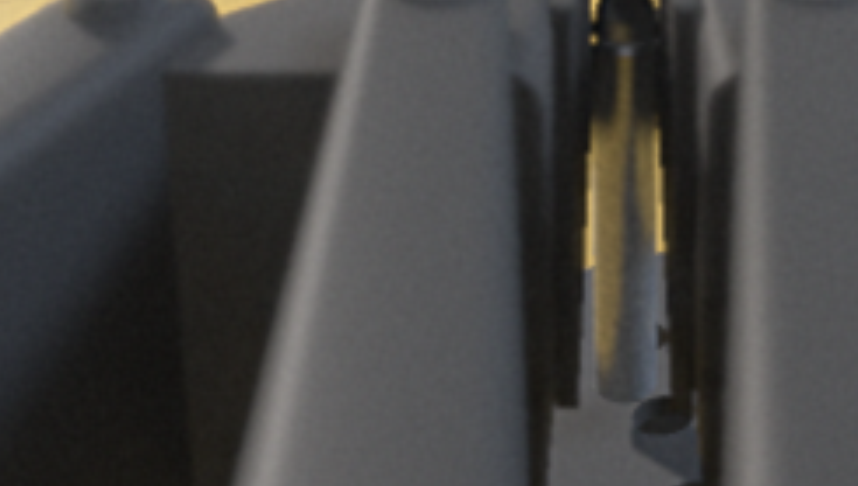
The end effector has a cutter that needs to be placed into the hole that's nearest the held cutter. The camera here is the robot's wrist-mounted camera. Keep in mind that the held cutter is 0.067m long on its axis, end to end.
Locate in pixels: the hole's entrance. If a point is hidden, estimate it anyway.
(663,414)
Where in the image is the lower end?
(624,389)
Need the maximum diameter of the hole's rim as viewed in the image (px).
66
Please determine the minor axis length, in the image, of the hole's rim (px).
39
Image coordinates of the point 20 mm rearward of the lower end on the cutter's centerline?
(624,159)
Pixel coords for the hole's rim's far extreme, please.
(660,396)
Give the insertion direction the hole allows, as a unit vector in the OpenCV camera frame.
[0.13, 0.95, 0.28]
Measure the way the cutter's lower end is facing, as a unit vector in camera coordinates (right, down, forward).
[0.00, 0.96, 0.26]
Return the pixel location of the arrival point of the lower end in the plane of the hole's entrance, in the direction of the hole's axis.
(628,412)
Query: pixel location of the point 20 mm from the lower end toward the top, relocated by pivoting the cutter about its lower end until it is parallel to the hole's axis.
(590,164)
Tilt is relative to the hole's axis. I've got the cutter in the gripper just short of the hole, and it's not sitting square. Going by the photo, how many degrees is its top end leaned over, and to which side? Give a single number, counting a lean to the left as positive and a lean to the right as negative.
-8°
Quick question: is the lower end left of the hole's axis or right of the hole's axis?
Left
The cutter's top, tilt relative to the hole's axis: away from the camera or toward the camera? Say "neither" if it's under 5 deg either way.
neither
